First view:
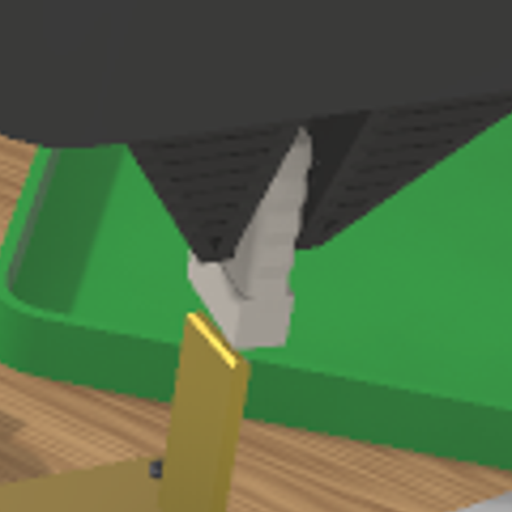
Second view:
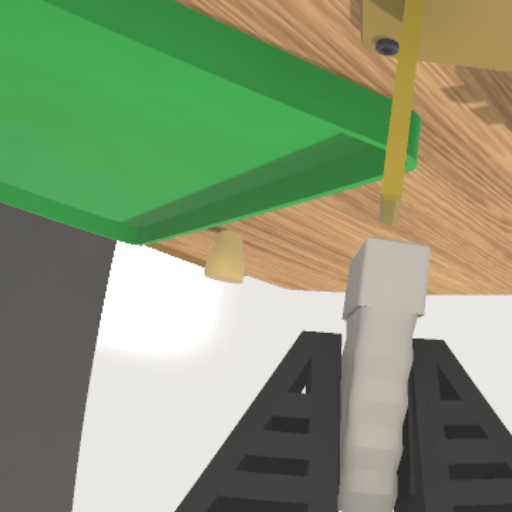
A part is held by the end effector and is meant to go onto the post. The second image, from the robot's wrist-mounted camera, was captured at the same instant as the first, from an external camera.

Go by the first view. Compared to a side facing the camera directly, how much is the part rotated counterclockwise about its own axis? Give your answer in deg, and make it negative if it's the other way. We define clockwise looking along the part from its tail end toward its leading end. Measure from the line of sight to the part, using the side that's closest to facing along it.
26
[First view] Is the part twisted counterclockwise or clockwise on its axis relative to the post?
clockwise
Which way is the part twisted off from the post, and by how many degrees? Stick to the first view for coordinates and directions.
Clockwise, 8°
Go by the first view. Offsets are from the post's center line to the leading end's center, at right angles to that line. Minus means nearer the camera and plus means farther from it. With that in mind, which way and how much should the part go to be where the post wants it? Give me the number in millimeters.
+3 mm
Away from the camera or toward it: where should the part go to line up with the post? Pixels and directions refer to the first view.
Away from it
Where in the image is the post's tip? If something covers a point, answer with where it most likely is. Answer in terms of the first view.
(218, 335)
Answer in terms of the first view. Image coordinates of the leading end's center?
(235, 310)
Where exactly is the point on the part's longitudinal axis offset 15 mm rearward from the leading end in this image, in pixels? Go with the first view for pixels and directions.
(249, 226)
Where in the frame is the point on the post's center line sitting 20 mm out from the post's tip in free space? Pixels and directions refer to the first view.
(236, 225)
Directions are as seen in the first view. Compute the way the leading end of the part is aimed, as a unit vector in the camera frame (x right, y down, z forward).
[-0.08, 0.86, 0.50]
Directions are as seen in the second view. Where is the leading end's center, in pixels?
(386, 255)
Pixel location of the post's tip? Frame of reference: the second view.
(389, 213)
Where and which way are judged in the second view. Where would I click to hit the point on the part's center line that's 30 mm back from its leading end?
(360, 467)
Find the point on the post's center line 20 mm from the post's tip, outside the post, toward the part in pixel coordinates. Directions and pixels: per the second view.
(373, 346)
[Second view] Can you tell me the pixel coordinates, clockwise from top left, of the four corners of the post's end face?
(385, 200), (395, 201), (392, 225), (383, 224)
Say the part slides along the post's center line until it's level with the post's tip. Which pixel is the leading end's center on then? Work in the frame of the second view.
(392, 206)
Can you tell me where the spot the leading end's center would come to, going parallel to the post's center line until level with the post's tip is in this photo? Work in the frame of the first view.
(228, 350)
